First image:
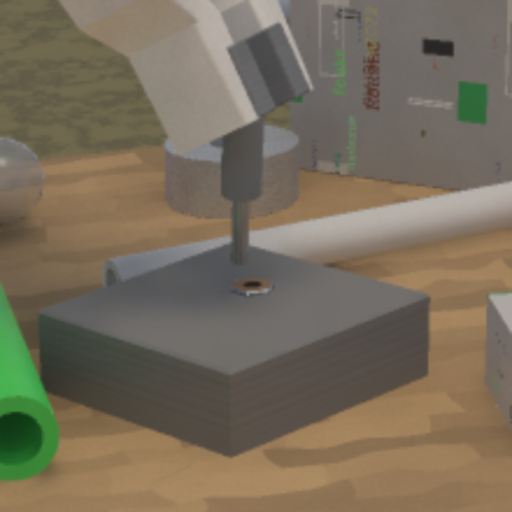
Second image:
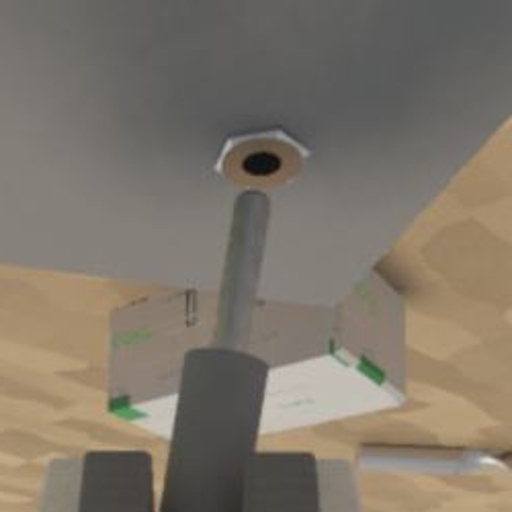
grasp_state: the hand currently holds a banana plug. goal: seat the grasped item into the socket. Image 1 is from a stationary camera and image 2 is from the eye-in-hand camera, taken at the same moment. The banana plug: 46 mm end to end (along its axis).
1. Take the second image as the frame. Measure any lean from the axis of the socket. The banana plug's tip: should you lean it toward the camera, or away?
away

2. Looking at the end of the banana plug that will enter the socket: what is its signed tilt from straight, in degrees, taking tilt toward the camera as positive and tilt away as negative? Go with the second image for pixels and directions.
7°

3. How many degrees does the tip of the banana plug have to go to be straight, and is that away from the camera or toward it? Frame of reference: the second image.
7°, away from the camera

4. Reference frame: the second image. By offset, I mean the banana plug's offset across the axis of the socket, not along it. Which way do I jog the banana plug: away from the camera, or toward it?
away

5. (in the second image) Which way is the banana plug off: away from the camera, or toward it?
toward

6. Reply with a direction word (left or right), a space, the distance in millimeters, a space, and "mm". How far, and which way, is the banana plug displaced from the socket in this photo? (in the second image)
left 0.8 mm

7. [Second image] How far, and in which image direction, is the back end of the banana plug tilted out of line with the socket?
9° to the left
